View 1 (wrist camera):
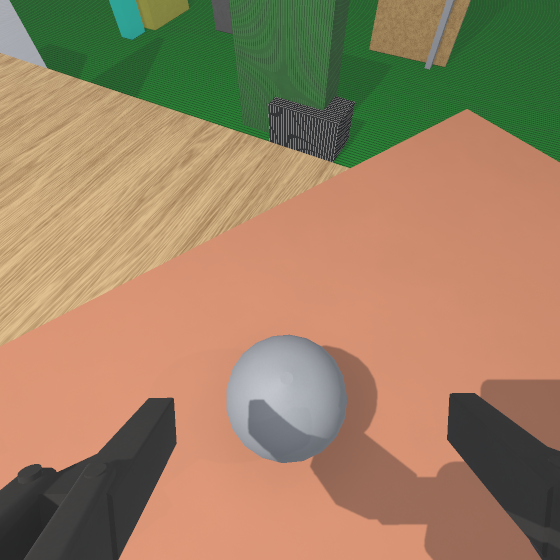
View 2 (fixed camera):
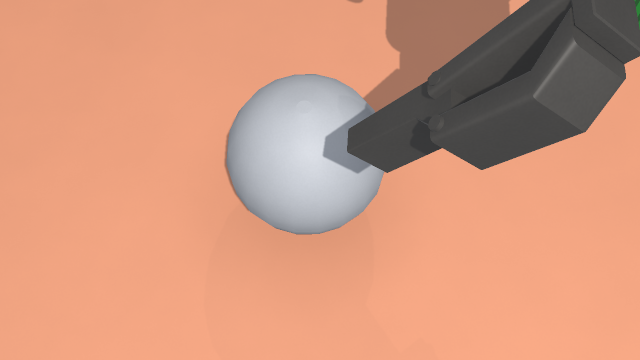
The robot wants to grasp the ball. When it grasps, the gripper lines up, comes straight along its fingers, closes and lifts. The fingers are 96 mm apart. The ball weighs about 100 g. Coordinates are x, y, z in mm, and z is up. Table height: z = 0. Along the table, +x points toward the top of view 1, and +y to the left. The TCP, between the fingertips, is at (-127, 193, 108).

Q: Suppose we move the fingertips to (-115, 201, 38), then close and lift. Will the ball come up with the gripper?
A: Yes.

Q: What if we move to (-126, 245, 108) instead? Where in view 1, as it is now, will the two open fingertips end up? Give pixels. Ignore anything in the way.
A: (31, 418) and (301, 413)

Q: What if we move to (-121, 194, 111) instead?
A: (171, 402) and (444, 397)

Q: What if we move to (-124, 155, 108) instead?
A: (283, 413) and (554, 409)

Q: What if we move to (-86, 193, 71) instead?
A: (208, 347) and (397, 344)
